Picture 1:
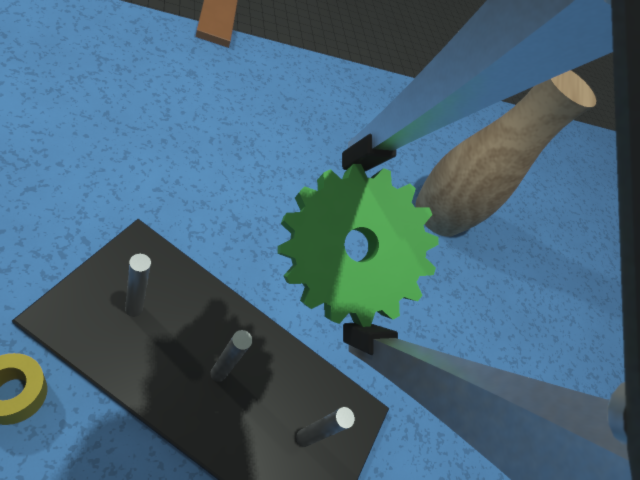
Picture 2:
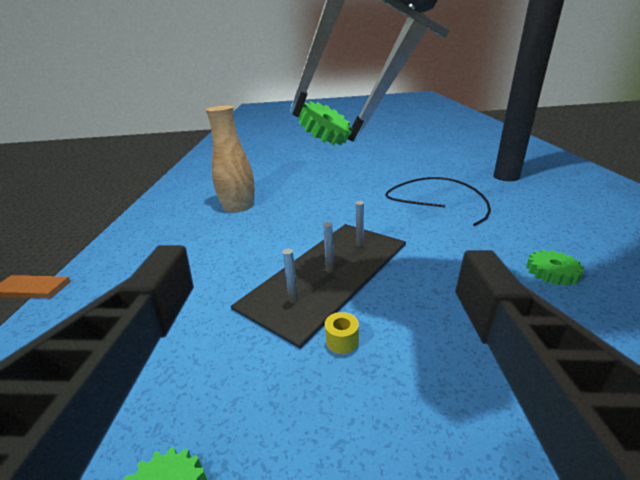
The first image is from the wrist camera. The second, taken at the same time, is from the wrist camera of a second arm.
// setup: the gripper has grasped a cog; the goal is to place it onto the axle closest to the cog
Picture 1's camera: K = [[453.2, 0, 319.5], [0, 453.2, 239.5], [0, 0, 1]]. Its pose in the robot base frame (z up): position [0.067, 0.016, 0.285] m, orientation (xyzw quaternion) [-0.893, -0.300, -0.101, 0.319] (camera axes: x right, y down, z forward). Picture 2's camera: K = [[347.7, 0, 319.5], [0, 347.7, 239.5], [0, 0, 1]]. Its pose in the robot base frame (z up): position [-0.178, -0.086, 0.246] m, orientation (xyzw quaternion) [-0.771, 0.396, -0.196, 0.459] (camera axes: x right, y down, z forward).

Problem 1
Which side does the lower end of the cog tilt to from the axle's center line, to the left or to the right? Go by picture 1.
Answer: Right
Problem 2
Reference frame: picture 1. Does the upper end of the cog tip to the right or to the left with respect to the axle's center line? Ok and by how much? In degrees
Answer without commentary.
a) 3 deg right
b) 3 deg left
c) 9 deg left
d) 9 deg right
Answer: c
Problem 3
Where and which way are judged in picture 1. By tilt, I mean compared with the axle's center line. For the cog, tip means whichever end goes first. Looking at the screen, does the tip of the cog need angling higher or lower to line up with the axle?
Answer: Lower
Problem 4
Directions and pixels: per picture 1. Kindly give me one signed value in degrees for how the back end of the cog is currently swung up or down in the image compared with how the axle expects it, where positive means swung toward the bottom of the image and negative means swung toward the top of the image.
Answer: +30°
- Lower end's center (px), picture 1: (352, 246)
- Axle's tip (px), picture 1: (242, 339)
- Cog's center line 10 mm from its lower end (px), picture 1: (360, 244)
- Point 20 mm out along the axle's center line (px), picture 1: (253, 324)
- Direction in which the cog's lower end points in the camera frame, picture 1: [-0.17, 0.05, 0.98]
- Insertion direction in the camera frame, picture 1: [-0.37, 0.51, 0.78]
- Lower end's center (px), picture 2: (322, 128)
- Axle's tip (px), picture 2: (327, 224)
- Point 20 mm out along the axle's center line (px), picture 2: (326, 206)
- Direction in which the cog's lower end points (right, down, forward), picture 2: [-0.42, 0.65, 0.63]
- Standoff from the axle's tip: 90 mm
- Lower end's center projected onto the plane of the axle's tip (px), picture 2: (327, 217)
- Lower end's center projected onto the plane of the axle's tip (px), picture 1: (271, 340)
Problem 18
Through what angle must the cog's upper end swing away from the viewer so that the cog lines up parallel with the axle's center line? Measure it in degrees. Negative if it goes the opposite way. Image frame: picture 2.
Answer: 15
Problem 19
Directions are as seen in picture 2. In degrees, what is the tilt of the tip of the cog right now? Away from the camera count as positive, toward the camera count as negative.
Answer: +15°
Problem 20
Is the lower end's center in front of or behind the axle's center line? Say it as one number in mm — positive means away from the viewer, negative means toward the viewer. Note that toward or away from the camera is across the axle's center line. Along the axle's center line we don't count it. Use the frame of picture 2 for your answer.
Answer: 14
